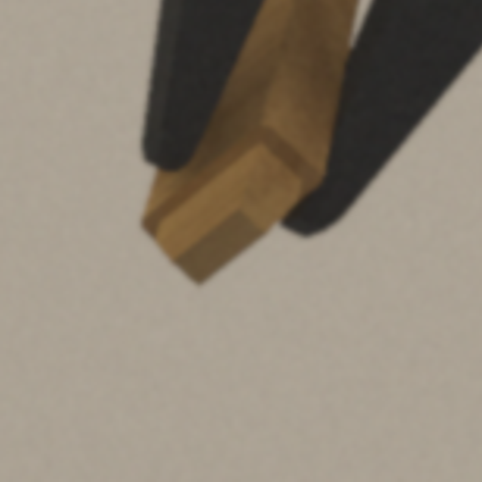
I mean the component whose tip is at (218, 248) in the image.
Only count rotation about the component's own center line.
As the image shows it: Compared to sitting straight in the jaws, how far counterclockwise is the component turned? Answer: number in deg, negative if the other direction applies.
-19
